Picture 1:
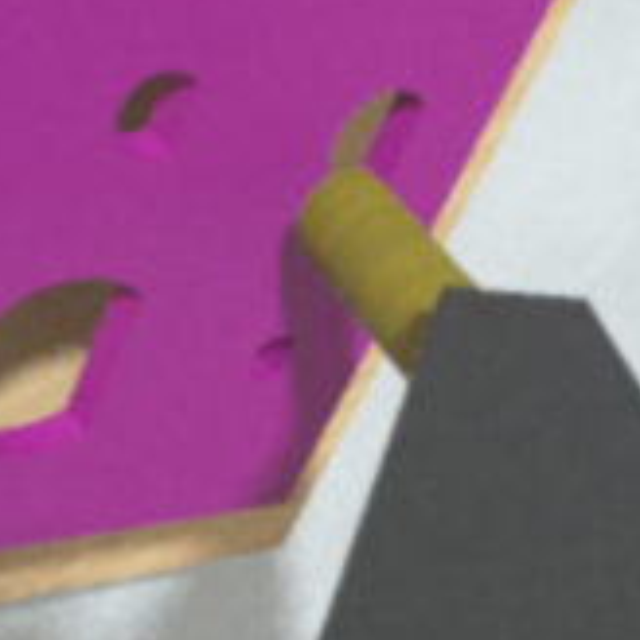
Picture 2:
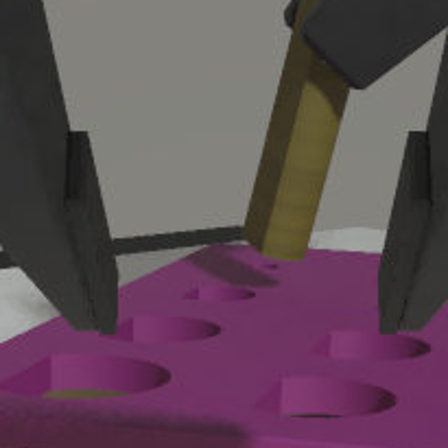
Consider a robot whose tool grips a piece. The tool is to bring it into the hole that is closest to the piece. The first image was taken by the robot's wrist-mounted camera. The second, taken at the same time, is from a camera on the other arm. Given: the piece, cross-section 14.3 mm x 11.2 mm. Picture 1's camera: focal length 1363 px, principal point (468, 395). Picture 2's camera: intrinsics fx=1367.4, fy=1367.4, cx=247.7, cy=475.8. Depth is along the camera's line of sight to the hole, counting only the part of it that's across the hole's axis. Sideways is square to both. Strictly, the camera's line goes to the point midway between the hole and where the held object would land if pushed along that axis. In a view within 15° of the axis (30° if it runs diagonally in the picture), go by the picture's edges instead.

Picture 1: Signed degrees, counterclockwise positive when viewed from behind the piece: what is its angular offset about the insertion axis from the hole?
+36
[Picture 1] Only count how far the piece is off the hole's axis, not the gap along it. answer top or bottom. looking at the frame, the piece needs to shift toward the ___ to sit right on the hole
top
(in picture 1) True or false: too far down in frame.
True
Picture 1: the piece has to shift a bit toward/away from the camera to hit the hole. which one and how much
away, 5.7 mm
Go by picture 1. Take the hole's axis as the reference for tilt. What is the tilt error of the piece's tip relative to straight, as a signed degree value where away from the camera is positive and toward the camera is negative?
+13°
